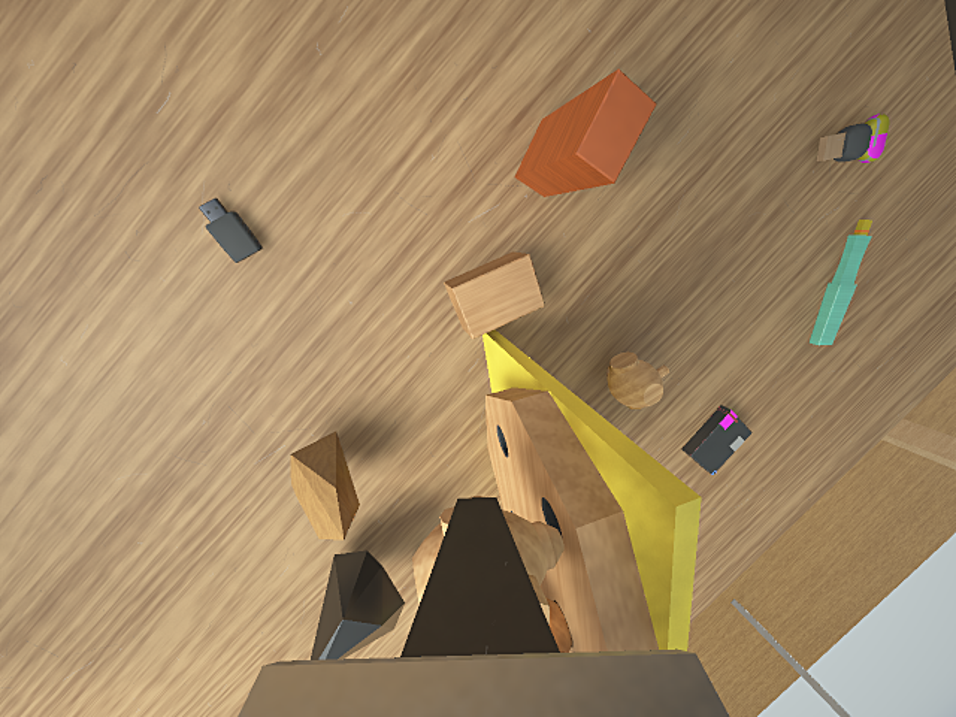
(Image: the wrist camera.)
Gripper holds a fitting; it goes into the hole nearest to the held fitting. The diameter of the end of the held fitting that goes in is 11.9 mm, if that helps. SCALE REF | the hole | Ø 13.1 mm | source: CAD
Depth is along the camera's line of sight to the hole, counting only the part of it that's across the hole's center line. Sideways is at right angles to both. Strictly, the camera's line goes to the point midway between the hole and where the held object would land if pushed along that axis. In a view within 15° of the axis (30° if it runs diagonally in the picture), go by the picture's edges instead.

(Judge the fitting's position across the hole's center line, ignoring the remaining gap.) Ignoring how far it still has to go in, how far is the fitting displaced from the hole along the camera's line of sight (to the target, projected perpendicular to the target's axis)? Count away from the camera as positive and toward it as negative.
-10.9 mm

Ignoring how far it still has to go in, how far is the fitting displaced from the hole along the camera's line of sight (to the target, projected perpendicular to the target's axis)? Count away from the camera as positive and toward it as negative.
-10.9 mm

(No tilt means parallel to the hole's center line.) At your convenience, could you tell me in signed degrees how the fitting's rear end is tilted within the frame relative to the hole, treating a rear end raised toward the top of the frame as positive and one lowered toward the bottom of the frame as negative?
+2°

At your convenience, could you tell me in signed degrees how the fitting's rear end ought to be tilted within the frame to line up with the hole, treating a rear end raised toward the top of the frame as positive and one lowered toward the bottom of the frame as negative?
-2°

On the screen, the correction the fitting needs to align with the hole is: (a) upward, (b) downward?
(a) upward
